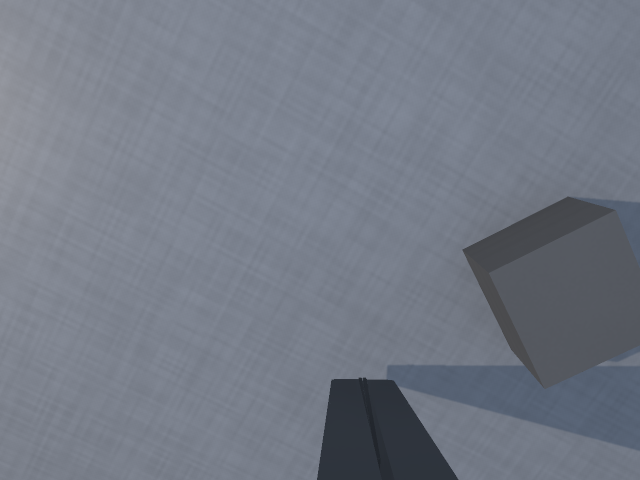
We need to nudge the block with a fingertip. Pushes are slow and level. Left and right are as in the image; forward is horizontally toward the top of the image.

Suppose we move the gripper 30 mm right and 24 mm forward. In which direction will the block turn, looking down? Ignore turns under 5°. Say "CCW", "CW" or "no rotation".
CW
